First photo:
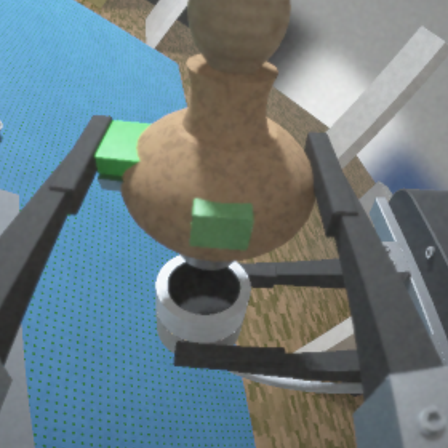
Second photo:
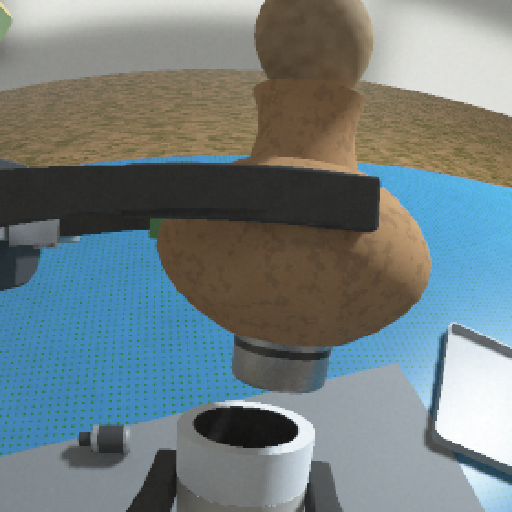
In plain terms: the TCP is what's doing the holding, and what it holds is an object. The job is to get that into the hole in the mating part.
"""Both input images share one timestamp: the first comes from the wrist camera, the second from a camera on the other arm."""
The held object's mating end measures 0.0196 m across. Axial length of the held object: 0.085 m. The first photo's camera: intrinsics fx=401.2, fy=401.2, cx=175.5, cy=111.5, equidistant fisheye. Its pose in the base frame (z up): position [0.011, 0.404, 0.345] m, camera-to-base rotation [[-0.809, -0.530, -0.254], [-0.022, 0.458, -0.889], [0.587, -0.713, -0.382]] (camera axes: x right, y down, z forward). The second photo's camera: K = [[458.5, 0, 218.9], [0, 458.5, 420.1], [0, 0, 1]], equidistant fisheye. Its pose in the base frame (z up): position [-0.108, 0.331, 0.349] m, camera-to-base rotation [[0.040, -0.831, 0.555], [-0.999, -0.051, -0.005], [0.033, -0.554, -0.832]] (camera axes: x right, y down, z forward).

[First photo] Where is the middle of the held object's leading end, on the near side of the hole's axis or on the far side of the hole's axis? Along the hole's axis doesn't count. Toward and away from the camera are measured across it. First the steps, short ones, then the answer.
The first photo: tip at [208, 247], hole at [203, 285]
The second photo: tip at [278, 377], hole at [246, 424]
Let g be the gap along the axis, d the offset away from the first photo's camera, and s the offset to the right in the first photo
s ≈ 0.0 mm
In the first photo it looks 11.5 mm out along the axis: 0.62 g + 0.78 d = 11.5
In the second photo it looks 10.2 mm out along the axis: 0.92 g - 0.02 d - 0.38 s = 10.2
Solving: g = 11.2 mm, d = 5.8 mm
Answer: far side
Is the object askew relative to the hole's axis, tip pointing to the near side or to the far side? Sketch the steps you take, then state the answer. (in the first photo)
Tip at [208, 247]
50 mm back along its center line: [229, 95]
If it were straight, that would be at [224, 98]
The difference has a component of 3.5 px to the far side
At about 1.76 px/mm, that's 3.5 / 1.76 = 2.0 mm
Its tail end leans asin(2.0 / 50) = 2° that way, so its tip points to the near side
Answer: near side
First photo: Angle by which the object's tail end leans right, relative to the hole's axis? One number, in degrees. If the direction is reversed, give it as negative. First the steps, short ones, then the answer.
Tip at [208, 247]
50 mm back along its center line: [229, 95]
If it were straight, that would be at [224, 98]
The difference has a component of 4.8 px right
At about 4.22 px/mm, that's 4.8 / 4.22 = 1.1 mm
Its tail end leans asin(1.1 / 50) = 1° that way, so its tip points left
Answer: 1
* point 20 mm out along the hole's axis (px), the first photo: [209, 241]
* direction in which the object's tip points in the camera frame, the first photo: [-0.06, 0.90, 0.43]
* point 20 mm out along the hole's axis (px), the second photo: [253, 333]
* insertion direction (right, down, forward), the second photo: [-0.05, 0.93, 0.37]
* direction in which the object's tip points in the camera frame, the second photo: [-0.09, 0.91, 0.40]
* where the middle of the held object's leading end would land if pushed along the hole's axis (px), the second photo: [273, 427]
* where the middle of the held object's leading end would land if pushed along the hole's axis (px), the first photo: [205, 271]
